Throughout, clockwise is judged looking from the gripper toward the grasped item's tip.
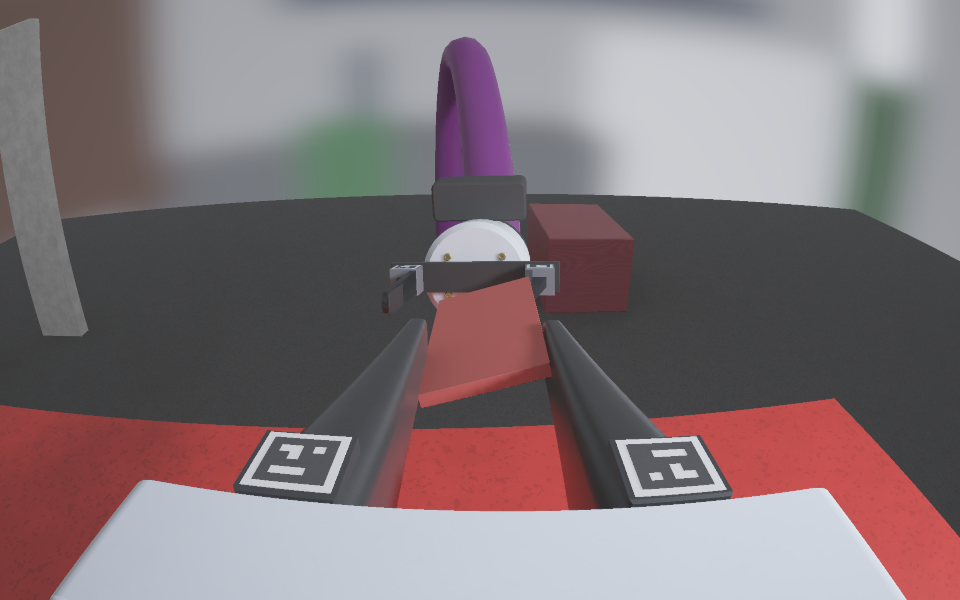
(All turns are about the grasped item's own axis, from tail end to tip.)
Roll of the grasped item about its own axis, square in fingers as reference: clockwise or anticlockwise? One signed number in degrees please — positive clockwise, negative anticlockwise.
-17
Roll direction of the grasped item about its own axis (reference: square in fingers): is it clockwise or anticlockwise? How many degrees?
17 deg anticlockwise
